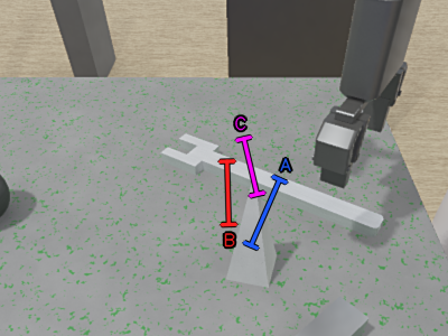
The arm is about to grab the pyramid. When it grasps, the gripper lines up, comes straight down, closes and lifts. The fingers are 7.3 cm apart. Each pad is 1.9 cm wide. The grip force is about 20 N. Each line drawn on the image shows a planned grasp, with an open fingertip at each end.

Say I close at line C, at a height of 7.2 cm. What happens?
A finger hits the pyramid on the way in.
